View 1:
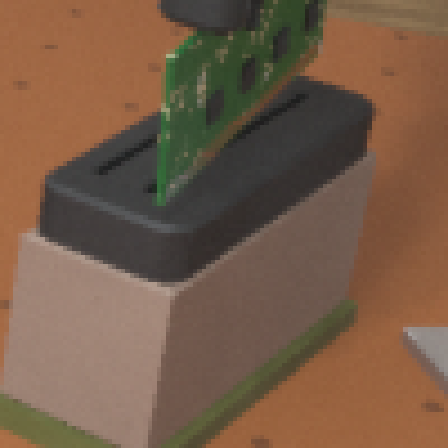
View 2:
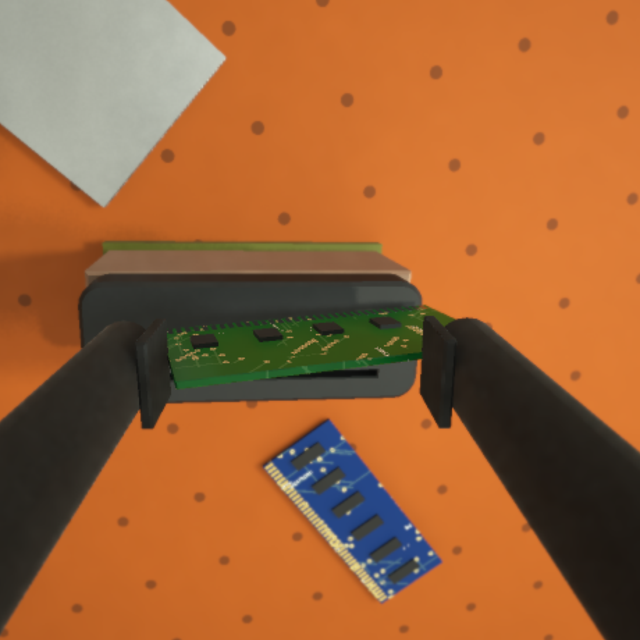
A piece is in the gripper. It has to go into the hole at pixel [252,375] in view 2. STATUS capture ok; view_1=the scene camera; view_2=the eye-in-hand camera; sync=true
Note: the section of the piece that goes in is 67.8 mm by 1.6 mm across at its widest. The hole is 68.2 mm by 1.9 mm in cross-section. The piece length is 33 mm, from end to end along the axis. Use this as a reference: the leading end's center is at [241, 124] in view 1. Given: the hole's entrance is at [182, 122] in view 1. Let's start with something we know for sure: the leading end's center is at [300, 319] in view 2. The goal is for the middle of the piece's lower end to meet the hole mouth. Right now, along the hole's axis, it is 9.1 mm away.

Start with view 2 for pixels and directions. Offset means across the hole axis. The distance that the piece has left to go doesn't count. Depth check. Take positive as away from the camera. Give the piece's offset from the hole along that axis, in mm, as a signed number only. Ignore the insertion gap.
-13.8
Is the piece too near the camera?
Yes
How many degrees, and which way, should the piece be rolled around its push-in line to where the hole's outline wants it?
2° clockwise.
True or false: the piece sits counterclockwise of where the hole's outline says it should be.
True.
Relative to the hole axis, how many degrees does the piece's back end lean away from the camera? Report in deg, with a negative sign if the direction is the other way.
3
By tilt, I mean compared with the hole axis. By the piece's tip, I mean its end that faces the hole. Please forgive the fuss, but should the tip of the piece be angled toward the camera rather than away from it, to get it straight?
No
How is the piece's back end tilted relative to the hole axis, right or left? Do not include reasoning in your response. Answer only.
Right
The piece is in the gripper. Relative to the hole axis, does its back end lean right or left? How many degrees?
Right, 9°
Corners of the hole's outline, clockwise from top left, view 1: [95, 169], [252, 77], [260, 80], [104, 172]
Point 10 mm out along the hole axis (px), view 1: [189, 78]
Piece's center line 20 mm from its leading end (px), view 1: [250, 38]
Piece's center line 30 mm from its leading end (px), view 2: [349, 359]
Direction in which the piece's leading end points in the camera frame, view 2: [-0.27, -0.25, 0.93]
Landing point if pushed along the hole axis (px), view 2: [295, 310]
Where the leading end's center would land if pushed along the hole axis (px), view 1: [234, 166]
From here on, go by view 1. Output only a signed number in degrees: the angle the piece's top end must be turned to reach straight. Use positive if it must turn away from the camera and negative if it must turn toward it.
9
